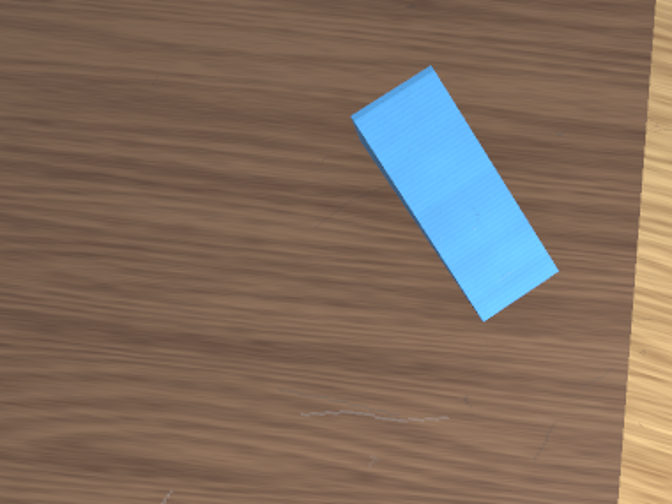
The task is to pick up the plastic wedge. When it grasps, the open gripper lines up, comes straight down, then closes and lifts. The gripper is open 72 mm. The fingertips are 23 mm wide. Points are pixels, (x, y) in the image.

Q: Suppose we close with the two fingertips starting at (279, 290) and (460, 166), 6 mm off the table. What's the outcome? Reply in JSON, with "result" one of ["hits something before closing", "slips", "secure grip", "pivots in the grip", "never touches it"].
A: {"result": "hits something before closing"}
